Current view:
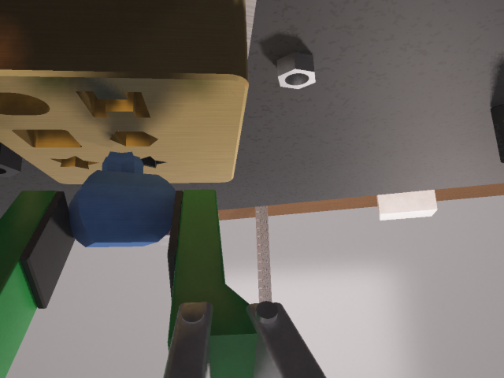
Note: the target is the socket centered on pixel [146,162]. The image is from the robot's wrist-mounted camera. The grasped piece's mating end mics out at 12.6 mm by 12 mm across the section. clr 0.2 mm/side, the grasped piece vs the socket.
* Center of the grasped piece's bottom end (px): (122, 155)
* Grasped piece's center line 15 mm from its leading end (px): (121, 202)
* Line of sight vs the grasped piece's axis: 74°
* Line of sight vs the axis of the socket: 73°
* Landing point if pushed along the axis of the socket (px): (123, 146)

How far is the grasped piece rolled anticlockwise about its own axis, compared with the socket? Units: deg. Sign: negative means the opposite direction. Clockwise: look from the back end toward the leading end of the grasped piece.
-25

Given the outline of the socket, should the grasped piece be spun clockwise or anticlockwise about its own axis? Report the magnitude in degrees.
25° anticlockwise
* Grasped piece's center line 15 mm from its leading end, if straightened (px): (120, 201)

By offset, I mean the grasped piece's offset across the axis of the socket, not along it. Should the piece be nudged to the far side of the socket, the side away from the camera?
Yes
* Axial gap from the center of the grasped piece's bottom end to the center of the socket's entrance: 3.1 mm

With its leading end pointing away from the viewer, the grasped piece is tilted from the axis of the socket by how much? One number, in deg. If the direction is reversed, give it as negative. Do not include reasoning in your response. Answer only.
-2

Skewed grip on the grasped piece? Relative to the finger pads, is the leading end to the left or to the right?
Left

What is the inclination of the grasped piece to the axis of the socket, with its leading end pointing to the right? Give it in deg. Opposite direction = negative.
-1
